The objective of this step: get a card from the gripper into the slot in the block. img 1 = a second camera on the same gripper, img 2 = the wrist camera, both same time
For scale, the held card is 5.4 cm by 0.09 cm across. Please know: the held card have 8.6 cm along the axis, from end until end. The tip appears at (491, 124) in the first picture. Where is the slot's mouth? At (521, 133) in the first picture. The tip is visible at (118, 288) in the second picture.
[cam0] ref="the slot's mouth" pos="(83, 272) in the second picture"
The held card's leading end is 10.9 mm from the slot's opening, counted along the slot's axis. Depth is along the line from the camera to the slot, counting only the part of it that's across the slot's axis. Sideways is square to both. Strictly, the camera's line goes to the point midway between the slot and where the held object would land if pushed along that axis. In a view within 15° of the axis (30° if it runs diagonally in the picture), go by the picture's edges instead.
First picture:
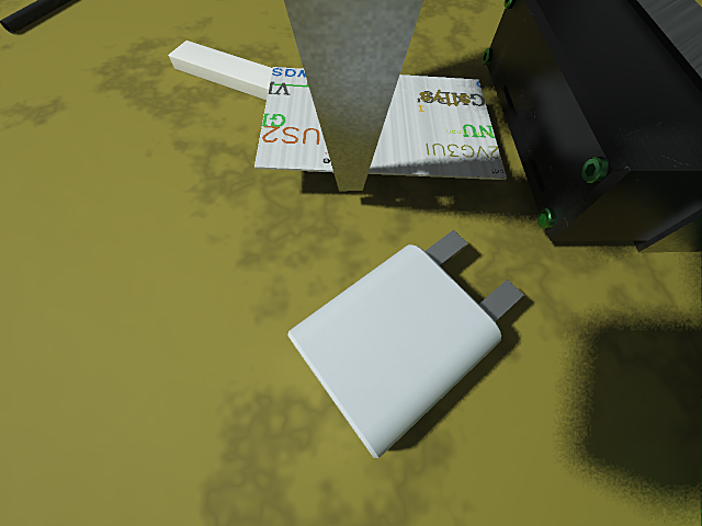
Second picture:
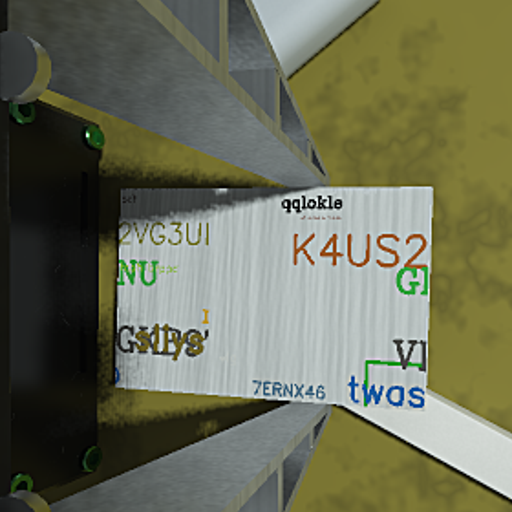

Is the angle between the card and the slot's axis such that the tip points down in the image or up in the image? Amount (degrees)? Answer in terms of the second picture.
up, 1°

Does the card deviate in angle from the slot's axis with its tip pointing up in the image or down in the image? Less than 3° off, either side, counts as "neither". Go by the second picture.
neither

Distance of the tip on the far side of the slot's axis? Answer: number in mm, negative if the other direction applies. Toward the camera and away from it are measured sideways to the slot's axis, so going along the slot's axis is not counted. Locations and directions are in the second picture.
-0.3

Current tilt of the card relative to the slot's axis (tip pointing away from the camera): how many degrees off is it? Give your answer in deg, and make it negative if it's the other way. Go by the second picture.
+2

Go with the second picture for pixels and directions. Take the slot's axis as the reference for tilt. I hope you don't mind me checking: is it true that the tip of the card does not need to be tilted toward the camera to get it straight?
No

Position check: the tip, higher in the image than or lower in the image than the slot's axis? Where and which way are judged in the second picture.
lower

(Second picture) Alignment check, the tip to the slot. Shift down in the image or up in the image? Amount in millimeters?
up, 4.2 mm
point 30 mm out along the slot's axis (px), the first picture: (443, 132)
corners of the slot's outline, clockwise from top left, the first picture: (505, 83), (545, 188), (541, 193), (502, 89)
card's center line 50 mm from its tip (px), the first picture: (361, 117)
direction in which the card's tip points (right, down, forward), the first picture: [1.00, 0.03, 0.05]
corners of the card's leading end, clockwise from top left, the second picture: (120, 193), (122, 194), (117, 381), (114, 382)
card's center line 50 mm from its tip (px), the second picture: (289, 294)
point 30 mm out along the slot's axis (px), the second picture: (183, 272)
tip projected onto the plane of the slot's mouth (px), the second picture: (83, 287)
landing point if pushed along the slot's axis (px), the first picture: (519, 125)

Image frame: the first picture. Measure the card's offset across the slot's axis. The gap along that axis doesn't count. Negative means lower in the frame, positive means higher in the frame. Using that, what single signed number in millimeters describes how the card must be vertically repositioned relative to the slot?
-2.9 mm

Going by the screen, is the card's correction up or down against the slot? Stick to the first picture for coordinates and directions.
The correction is down on the screen.
